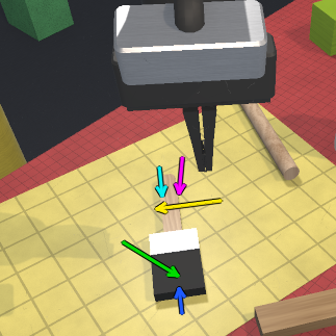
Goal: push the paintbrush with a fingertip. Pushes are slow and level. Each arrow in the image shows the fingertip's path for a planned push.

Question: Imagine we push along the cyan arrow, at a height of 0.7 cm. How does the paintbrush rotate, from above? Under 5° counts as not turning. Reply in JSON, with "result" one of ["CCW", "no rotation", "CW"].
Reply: {"result": "no rotation"}
